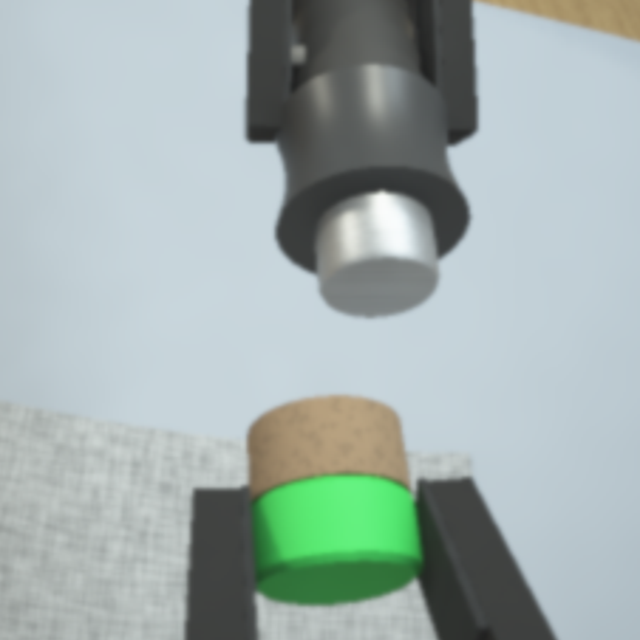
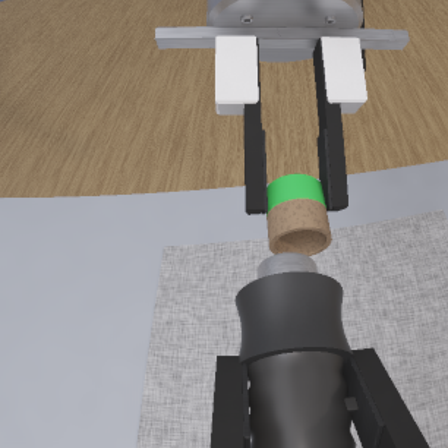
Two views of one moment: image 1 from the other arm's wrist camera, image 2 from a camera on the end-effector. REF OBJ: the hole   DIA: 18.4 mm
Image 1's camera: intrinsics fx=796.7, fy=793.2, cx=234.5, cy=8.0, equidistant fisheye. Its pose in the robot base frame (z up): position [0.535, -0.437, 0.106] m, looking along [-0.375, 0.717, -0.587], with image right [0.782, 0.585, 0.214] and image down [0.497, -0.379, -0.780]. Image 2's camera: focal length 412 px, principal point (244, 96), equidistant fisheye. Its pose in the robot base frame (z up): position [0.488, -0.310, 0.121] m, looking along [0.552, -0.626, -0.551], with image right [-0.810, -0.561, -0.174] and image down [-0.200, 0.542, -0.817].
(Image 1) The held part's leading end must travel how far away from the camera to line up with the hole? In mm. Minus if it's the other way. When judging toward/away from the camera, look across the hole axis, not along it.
12.3
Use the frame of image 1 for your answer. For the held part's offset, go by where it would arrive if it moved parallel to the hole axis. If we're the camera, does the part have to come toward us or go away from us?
away from us
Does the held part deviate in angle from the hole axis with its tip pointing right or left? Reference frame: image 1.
Left
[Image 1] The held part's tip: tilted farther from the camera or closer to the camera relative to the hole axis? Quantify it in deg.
Farther, 7°
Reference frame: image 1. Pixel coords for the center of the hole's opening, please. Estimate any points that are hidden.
(324, 433)
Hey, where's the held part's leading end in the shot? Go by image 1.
(379, 289)
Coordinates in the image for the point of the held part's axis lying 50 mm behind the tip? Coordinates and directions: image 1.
(353, 63)
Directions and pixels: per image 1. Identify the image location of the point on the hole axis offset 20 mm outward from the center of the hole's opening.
(314, 327)
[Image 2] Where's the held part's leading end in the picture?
(286, 268)
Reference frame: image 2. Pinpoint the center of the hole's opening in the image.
(300, 243)
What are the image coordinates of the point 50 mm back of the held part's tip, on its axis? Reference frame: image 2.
(300, 432)
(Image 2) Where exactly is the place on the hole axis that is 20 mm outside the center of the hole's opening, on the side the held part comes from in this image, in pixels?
(307, 295)
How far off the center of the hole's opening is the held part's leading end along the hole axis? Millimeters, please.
16.3 mm
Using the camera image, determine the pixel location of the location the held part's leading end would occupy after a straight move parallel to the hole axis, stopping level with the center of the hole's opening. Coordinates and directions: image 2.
(281, 223)
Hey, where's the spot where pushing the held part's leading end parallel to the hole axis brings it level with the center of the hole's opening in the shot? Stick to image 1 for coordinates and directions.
(395, 381)
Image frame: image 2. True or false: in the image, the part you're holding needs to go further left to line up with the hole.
False
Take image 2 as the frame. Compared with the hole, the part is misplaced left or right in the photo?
Left
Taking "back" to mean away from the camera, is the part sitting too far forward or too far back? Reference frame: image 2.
too far forward
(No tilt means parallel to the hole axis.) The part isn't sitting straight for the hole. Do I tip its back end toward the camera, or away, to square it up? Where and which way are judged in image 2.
Away
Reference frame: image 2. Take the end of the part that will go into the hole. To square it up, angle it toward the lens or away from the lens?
Toward the lens
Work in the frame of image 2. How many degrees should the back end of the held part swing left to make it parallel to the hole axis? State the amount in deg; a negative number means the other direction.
0
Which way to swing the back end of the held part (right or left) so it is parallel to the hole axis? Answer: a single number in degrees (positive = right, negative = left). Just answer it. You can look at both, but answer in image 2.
0
